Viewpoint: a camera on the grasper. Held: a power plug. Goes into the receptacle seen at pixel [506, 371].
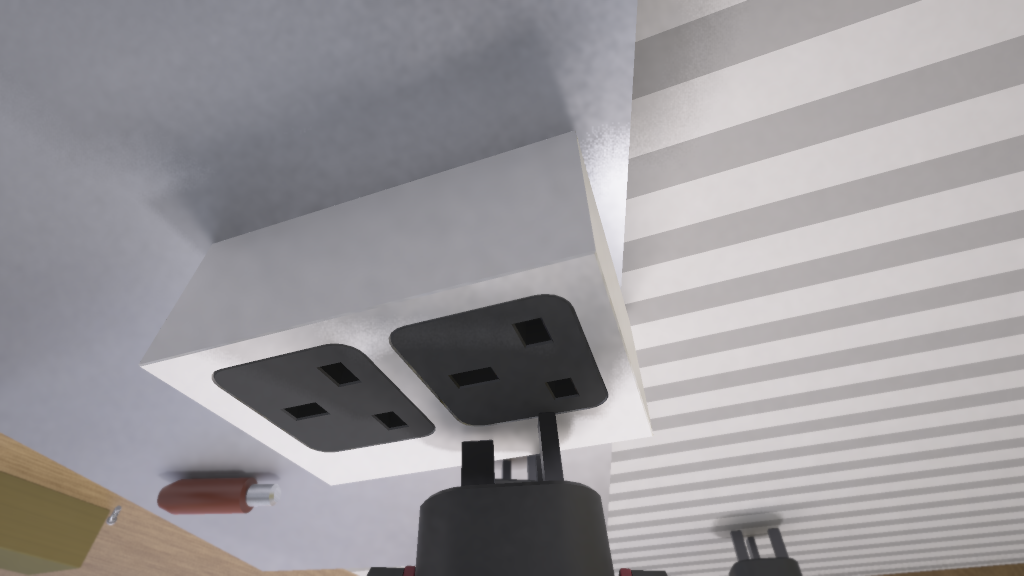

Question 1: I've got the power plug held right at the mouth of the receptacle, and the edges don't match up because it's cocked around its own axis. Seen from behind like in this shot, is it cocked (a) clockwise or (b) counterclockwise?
a

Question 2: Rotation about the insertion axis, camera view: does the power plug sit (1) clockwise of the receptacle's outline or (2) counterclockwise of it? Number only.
1

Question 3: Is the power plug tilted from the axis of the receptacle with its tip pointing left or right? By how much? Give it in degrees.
left, 3 degrees

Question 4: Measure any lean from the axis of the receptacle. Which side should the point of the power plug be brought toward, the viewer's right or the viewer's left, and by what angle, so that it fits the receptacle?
The viewer's right, 3°

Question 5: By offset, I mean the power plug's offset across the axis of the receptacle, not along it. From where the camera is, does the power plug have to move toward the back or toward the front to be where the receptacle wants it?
front

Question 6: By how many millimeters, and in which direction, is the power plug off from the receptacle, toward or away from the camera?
29.0 mm away from the camera

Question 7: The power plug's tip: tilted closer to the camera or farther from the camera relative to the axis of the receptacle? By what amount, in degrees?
farther, 1 degree
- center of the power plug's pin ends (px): [507, 441]
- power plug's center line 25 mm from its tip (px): [512, 547]
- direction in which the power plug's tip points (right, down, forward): [-0.05, -0.72, 0.69]
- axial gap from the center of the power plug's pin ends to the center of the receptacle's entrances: 2.0 mm
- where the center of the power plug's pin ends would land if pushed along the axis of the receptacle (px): [507, 434]
